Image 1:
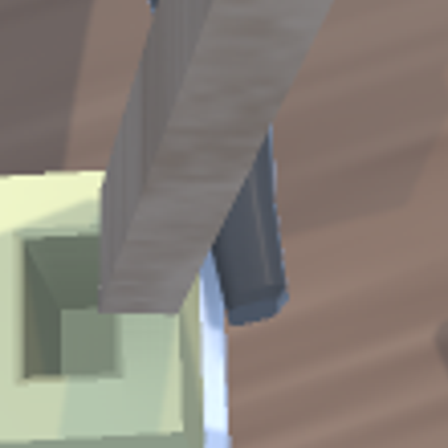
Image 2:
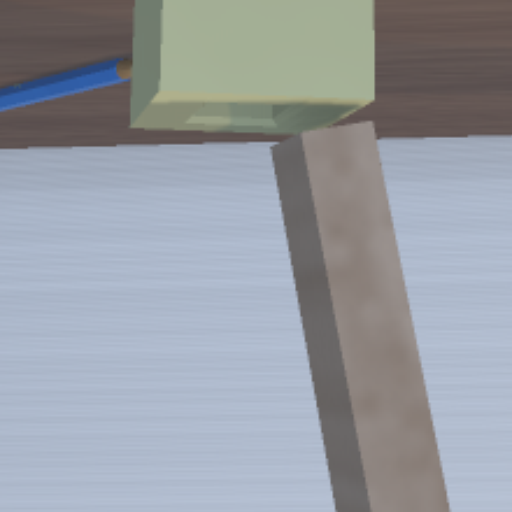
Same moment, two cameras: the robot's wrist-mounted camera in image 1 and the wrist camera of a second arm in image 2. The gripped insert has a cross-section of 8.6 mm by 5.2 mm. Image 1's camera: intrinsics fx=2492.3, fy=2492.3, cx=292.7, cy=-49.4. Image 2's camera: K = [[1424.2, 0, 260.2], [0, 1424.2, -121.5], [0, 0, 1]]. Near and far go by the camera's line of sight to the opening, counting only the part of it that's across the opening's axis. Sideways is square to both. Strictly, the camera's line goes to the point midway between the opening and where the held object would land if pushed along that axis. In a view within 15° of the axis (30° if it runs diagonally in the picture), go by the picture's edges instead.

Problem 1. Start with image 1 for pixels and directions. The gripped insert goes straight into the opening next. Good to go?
Not yet. Tilt the gripped insert's back end 10° left and 5° to the far side, pivoting on its tip. Turn it 2° counterclockwise, as seen from its back end. Shift the gripped insert 5.7 mm left and 0.8 mm to the near side. Then slide it straight in.
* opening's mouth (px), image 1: (67, 303)
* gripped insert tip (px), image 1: (138, 250)
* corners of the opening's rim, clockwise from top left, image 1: (20, 236), (112, 231), (115, 371), (22, 376)
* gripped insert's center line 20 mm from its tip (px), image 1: (172, 164)
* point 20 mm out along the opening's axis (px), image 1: (26, 222)
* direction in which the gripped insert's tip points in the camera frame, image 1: [-0.16, 0.36, 0.92]
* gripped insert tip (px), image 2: (319, 134)
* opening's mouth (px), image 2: (244, 114)
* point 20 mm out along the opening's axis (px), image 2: (239, 407)
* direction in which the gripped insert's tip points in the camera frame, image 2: [-0.18, -0.95, 0.26]
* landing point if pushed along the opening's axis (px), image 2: (319, 111)
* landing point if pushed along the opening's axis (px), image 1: (141, 256)
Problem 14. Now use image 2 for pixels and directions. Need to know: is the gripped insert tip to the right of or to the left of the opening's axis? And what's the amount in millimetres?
5.5 mm right
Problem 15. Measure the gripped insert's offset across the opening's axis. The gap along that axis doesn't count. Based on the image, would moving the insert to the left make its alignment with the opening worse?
No
